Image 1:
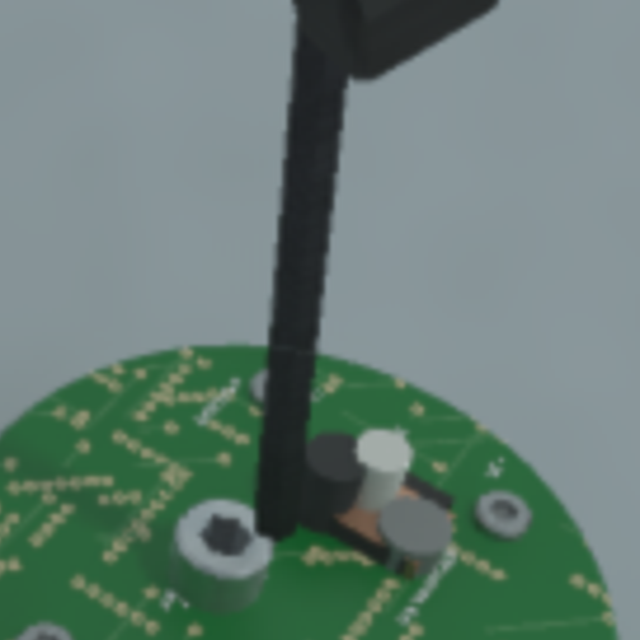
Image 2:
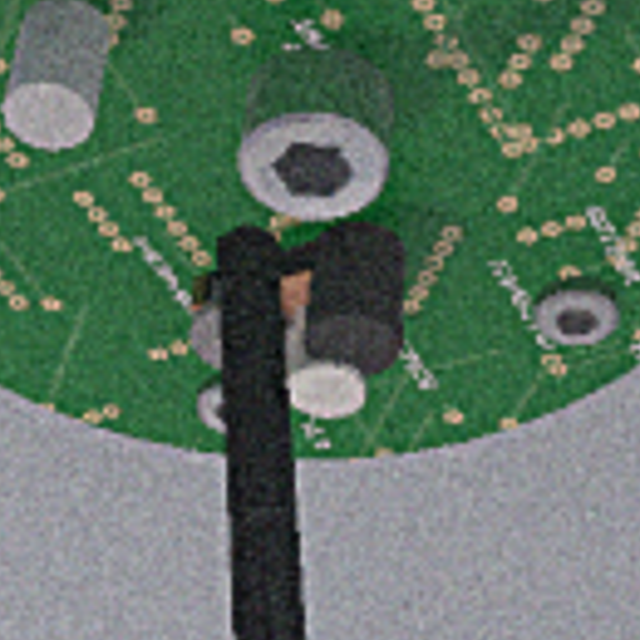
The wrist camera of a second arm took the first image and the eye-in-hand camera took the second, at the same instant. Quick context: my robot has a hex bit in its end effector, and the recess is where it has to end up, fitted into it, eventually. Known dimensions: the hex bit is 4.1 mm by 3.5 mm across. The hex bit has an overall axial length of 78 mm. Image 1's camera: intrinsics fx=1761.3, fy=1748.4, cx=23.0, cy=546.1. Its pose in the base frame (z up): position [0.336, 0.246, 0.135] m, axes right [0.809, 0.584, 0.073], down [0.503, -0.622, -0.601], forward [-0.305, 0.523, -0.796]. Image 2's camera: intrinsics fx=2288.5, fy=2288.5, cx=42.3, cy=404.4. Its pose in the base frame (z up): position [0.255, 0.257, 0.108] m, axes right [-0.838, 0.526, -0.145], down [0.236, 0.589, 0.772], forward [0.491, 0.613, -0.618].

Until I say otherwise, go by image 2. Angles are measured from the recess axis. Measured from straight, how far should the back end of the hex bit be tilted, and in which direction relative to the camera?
4°, away from the camera
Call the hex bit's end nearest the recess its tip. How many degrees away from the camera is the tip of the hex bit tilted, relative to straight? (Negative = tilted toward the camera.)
4°
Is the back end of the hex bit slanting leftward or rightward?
It slants rightward.
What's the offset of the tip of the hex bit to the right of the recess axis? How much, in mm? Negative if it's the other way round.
-3
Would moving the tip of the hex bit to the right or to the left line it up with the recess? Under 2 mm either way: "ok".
Right
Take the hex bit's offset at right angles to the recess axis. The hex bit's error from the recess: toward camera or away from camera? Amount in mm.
Away from camera, 2 mm.
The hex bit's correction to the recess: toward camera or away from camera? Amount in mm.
Toward camera, 2 mm.
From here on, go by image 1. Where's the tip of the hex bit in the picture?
[274, 527]
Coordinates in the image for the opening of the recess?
[226, 535]
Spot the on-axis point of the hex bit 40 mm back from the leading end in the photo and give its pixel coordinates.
[313, 133]
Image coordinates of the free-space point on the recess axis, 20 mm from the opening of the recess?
[268, 382]
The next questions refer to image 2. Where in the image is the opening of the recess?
[312, 171]
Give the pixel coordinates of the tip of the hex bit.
[247, 246]
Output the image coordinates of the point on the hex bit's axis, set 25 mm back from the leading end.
[266, 589]
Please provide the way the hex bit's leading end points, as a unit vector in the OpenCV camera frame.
[0.02, -0.73, 0.68]
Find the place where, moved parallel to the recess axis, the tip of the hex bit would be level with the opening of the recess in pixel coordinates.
[254, 193]
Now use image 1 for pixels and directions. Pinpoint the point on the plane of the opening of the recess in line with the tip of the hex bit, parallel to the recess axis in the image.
[265, 556]
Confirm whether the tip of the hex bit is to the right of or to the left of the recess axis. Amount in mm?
Right, 4 mm
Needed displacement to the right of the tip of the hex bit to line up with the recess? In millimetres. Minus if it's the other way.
-4
